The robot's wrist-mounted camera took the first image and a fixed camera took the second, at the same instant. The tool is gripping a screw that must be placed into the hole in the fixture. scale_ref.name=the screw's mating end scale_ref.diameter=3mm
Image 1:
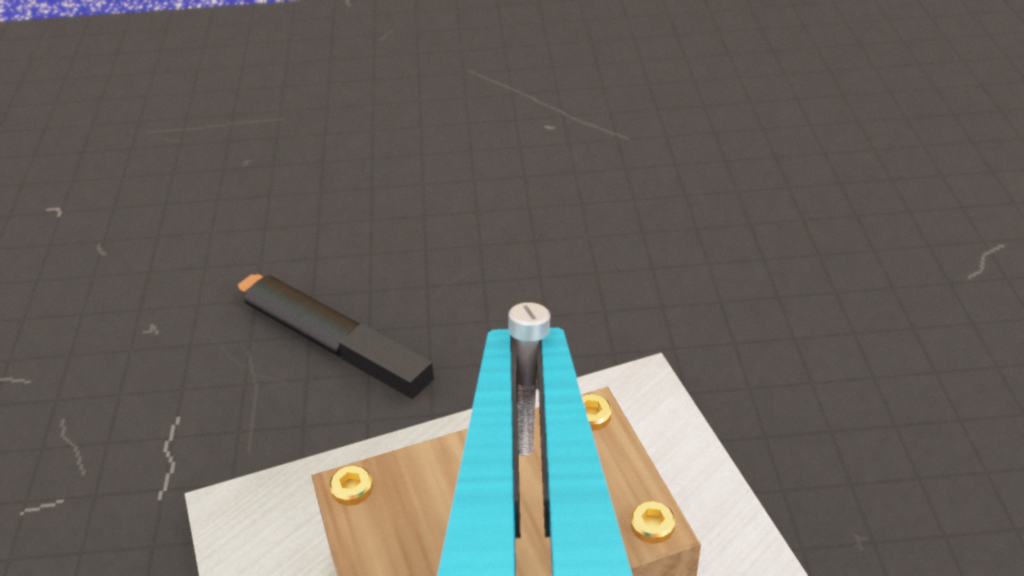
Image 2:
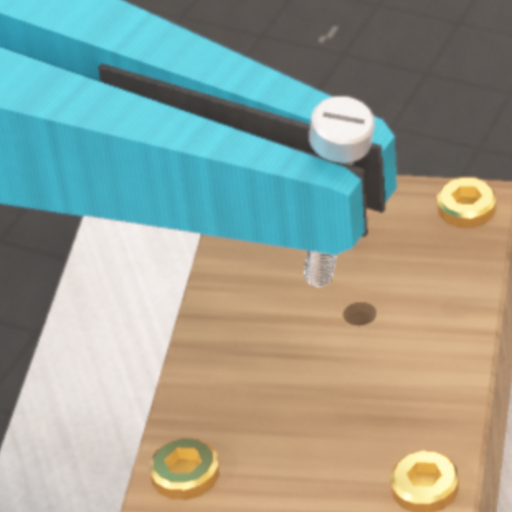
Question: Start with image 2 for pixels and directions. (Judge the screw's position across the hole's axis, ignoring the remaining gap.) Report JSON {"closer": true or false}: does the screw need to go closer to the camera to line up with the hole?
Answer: {"closer": false}
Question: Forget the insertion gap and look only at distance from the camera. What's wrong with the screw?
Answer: Too close to the camera.
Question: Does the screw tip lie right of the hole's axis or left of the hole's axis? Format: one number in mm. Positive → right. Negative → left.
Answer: -3.9
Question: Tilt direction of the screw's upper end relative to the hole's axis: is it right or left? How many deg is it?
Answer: 9° right
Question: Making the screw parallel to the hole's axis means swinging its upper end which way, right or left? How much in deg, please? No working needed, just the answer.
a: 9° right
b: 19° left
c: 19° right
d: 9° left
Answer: d
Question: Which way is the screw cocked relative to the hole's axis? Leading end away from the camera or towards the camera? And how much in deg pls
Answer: 10° away
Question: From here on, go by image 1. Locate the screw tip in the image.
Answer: (523, 450)
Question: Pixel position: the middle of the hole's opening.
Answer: (477, 501)
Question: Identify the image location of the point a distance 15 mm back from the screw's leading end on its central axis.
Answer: (527, 366)
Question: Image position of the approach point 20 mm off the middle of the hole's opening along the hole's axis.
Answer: (469, 417)
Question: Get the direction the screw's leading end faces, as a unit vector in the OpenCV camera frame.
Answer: [-0.03, 0.87, 0.50]
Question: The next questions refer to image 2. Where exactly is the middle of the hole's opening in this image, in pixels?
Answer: (359, 313)
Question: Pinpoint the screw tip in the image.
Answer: (318, 276)
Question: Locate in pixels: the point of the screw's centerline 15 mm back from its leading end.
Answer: (333, 180)
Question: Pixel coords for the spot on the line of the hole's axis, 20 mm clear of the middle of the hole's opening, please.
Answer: (349, 172)
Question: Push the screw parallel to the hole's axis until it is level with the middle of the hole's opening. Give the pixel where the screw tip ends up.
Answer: (326, 360)
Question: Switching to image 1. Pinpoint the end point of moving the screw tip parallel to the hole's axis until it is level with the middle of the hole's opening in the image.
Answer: (525, 500)
